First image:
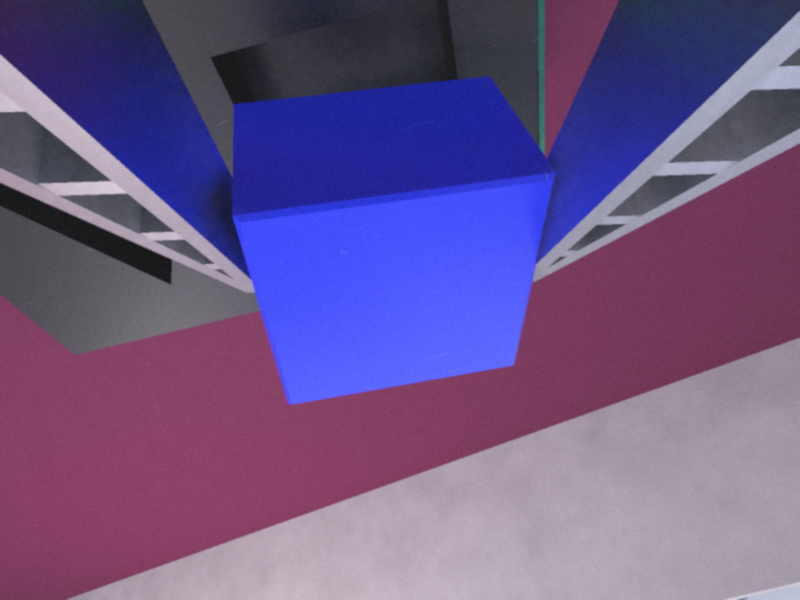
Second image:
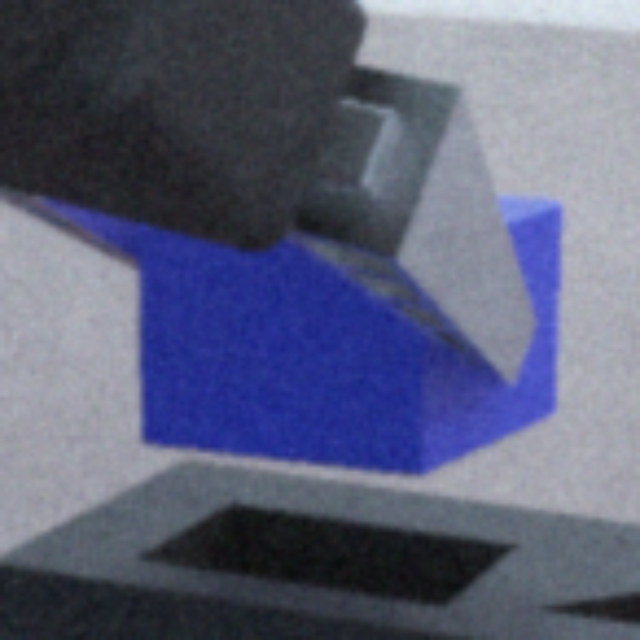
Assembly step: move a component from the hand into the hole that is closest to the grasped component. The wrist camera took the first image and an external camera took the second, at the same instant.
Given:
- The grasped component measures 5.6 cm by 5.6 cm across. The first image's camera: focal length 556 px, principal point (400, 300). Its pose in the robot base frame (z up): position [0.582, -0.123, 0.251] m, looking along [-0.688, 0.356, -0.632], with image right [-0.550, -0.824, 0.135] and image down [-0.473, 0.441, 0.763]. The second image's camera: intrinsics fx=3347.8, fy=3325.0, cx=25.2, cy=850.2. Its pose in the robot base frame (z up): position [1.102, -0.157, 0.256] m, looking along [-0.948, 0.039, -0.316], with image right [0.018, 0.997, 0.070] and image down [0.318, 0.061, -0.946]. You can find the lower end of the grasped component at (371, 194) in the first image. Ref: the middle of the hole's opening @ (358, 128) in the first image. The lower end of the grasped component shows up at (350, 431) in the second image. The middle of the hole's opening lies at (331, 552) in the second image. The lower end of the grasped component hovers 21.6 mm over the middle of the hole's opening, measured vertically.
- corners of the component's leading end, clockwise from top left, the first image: (239, 105), (484, 78), (467, 257), (282, 285)
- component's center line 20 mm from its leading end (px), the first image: (385, 244)
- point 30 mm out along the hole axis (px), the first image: (369, 200)
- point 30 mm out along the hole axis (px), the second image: (348, 390)
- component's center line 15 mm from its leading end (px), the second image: (351, 350)
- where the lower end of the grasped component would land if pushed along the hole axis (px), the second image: (338, 546)
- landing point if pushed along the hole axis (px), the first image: (363, 144)
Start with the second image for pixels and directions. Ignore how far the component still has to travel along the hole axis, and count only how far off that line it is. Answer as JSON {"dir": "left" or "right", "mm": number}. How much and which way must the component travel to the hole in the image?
{"dir": "left", "mm": 1.1}
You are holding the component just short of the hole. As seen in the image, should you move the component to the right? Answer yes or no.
No
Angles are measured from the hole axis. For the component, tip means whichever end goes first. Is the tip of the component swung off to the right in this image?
Yes.
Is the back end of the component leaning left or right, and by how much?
Left, 5°
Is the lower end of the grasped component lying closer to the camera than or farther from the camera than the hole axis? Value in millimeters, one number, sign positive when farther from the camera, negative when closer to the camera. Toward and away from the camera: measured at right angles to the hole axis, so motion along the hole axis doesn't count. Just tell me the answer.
5.2
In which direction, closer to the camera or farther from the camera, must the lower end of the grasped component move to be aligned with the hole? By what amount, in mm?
5.2 mm closer
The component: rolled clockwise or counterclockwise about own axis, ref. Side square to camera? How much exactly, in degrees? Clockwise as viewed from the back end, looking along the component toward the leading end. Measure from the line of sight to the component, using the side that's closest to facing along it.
27 degrees clockwise
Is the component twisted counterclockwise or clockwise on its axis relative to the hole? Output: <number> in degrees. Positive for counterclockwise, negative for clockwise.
-11
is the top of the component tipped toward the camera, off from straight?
yes
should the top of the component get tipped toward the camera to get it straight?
no
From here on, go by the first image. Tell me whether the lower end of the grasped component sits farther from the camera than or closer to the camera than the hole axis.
farther
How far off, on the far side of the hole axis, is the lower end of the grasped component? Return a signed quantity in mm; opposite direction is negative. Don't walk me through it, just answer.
5.2
